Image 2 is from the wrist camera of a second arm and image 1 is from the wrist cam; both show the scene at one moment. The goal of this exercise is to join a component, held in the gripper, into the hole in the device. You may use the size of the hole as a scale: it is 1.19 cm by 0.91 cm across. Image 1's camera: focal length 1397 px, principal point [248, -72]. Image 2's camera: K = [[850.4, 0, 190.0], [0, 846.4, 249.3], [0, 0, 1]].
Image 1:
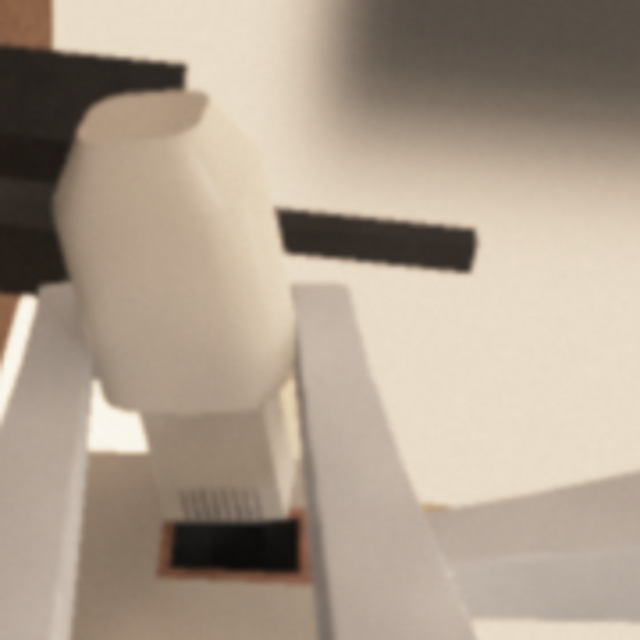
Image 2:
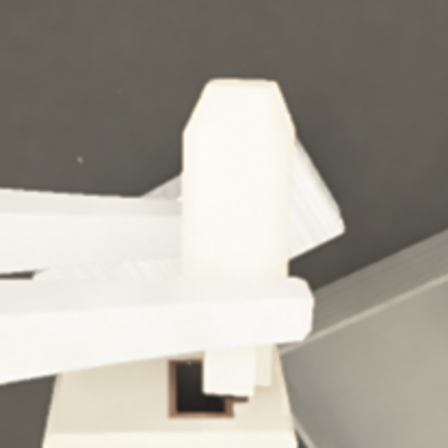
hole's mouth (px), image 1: [236, 542]
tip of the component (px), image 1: [231, 496]
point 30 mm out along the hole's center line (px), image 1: [241, 268]
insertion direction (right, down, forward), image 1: [-0.02, 0.93, 0.36]
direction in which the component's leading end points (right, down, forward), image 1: [0.18, 0.93, 0.33]
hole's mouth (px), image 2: [199, 387]
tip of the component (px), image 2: [231, 377]
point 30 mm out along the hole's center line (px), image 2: [202, 192]
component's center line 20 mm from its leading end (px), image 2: [236, 241]
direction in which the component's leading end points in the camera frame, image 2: [-0.02, 0.96, 0.28]
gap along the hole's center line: 1.3 mm
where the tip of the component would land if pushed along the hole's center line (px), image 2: [230, 384]
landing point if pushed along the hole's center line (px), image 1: [231, 506]

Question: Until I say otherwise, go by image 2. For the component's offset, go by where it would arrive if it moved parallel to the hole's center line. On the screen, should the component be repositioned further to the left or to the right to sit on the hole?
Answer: It should be repositioned further to the left.

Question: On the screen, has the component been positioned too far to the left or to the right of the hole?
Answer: It has been positioned too far to the right.

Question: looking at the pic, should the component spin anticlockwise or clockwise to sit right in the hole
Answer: anticlockwise

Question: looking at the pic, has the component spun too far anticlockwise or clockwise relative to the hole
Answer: clockwise

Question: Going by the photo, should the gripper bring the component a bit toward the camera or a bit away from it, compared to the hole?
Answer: A bit toward the camera, 1.0 mm.

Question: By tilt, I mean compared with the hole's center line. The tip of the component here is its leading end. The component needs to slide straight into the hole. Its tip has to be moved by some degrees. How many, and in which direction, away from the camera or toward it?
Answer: 11.4 degrees, away from the camera.

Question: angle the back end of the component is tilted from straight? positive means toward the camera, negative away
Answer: -11.4°
